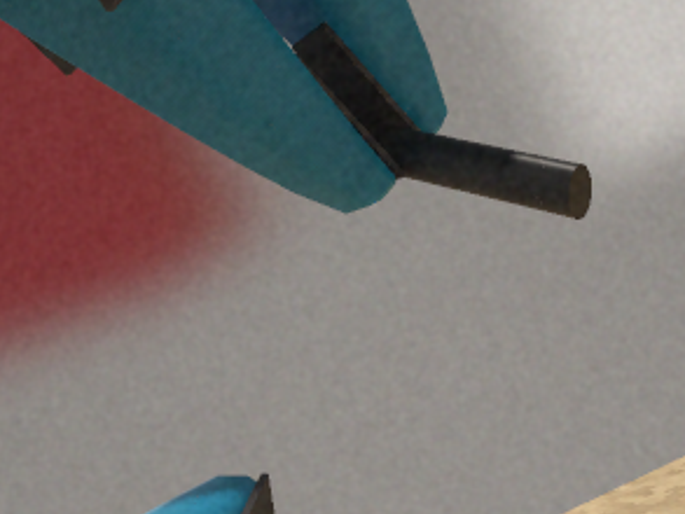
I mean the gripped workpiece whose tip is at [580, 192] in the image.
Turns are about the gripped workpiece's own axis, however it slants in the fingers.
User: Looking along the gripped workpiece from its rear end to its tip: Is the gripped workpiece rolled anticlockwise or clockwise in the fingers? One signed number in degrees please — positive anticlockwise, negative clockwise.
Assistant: 20

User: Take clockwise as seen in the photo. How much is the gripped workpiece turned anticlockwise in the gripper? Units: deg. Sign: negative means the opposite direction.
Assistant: -20

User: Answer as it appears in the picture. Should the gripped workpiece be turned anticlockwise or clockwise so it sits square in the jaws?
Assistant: Anticlockwise

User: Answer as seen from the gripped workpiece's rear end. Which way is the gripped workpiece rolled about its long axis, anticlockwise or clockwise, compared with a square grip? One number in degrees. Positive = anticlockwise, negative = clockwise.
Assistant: 20
